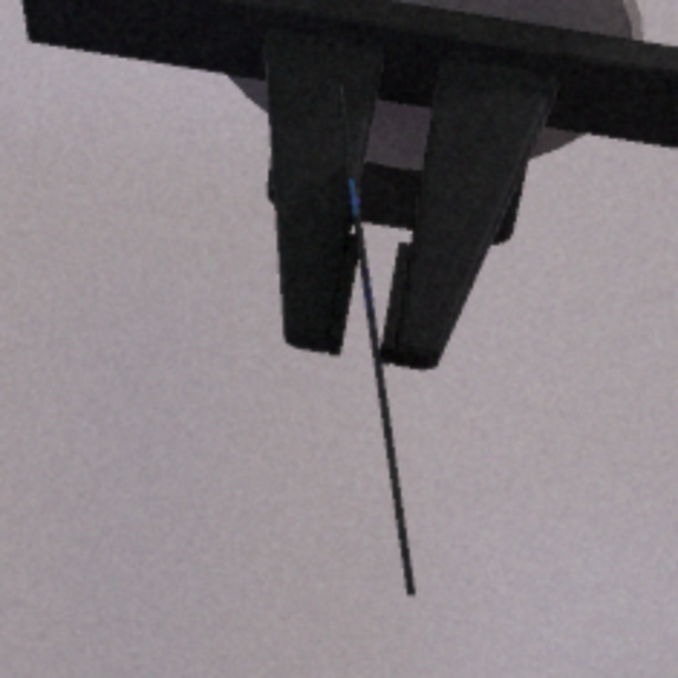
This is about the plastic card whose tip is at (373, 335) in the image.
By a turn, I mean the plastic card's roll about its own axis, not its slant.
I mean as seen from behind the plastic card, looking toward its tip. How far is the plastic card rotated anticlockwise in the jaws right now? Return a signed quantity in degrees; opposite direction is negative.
-17.8

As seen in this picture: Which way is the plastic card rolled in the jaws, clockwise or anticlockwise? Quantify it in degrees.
17.8 degrees anticlockwise

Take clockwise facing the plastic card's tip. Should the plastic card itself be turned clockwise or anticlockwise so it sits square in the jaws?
Clockwise

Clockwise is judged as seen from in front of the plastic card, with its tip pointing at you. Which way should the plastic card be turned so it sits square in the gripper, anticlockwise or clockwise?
Clockwise
